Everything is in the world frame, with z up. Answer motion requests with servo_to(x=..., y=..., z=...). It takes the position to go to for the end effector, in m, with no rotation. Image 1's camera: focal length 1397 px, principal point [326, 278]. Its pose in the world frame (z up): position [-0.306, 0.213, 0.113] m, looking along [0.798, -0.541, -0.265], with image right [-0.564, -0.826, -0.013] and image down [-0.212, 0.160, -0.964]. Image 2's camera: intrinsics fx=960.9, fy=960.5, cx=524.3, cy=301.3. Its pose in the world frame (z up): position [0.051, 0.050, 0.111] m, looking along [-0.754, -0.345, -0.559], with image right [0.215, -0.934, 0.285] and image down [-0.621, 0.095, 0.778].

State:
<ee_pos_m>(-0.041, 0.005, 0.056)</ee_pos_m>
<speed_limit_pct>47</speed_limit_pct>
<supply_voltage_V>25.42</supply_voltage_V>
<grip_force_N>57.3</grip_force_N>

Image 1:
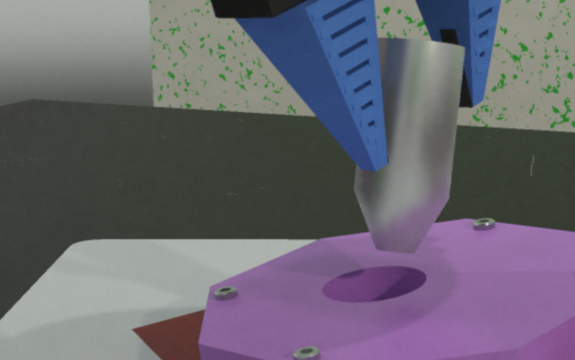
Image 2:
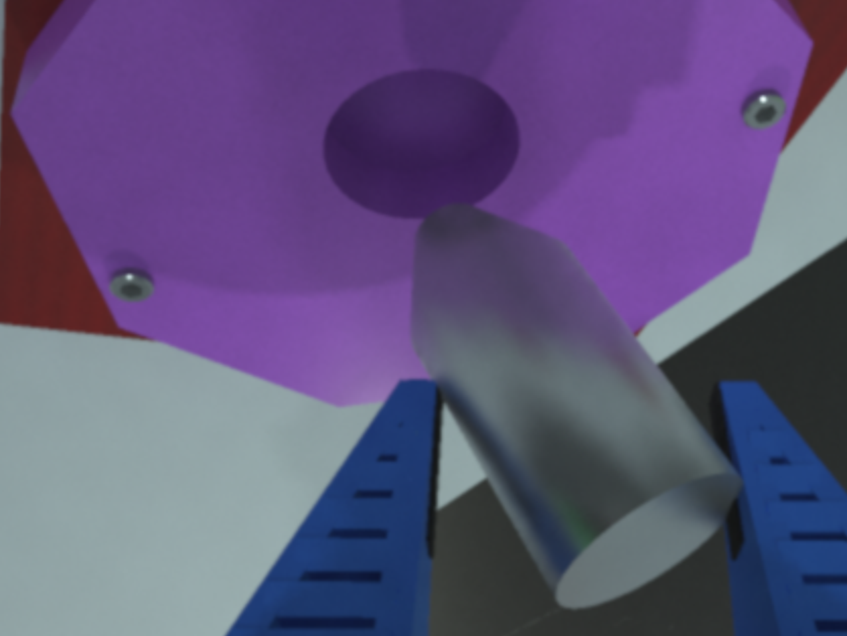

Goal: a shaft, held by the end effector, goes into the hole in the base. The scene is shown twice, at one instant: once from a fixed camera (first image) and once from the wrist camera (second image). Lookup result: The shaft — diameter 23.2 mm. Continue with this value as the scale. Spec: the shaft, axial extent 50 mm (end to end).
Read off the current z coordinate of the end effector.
0.056
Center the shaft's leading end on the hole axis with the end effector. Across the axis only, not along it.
servo_to(x=-0.035, y=0.008, z=0.055)
